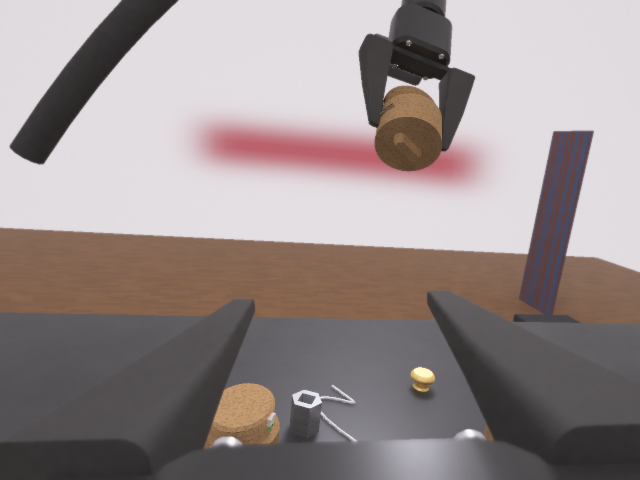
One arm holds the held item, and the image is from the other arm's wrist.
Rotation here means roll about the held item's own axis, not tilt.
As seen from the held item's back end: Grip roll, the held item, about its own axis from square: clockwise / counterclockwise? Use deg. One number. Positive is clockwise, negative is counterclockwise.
-24

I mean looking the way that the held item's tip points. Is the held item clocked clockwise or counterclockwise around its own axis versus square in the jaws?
counterclockwise
